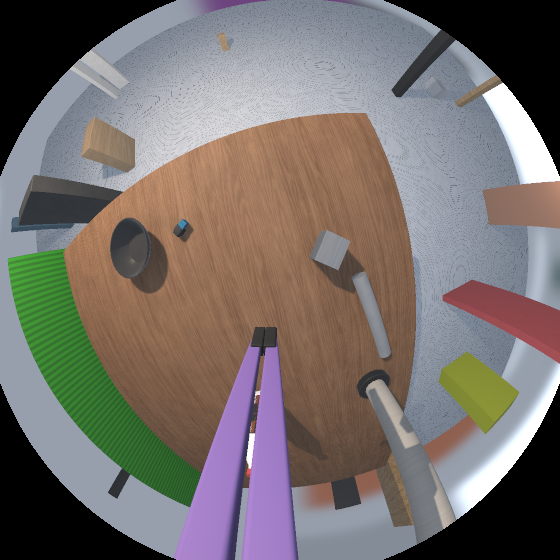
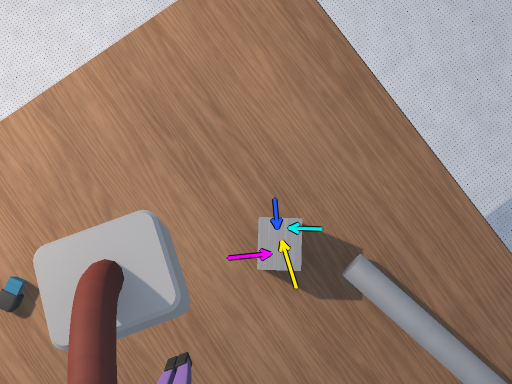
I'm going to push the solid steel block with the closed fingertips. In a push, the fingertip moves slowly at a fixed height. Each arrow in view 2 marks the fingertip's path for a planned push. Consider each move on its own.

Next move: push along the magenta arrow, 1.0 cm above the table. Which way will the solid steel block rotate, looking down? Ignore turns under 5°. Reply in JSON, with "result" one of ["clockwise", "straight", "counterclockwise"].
{"result": "counterclockwise"}

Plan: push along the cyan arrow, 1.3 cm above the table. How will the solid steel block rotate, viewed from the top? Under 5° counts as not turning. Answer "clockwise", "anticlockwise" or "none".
anticlockwise
